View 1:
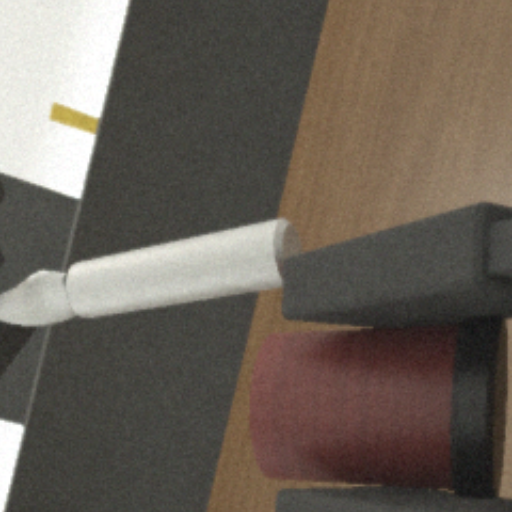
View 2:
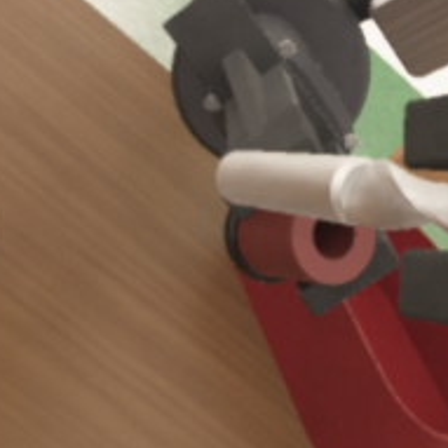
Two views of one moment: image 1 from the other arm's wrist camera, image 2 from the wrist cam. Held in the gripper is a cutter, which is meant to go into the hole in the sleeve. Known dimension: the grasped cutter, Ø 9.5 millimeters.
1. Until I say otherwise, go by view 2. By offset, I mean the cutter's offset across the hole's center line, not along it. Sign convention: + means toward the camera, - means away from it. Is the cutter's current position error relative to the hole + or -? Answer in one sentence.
The error is +.
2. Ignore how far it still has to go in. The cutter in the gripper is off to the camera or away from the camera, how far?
To the camera, 21.4 mm.
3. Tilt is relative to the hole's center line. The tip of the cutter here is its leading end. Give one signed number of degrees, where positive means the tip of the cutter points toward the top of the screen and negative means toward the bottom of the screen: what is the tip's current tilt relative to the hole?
5
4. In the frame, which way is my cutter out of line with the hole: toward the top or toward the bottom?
top
